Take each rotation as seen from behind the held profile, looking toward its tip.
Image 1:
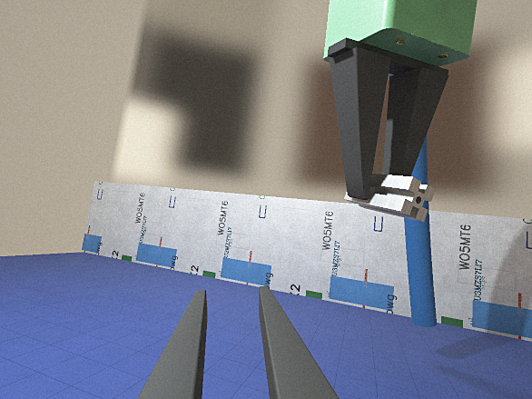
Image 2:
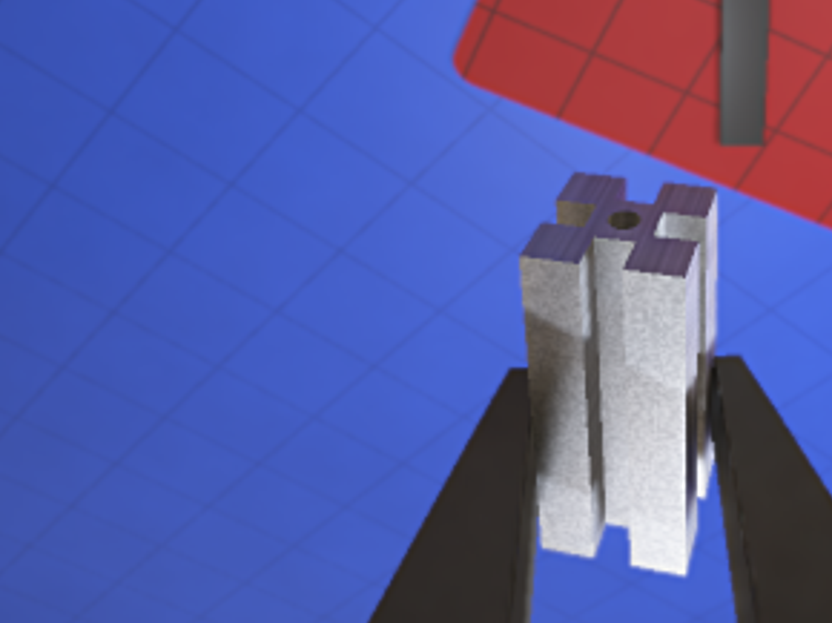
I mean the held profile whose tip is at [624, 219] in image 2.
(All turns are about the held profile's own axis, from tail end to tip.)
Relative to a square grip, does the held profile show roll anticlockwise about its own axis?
yes

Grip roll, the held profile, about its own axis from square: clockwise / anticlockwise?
anticlockwise

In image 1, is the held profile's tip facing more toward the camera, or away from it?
toward
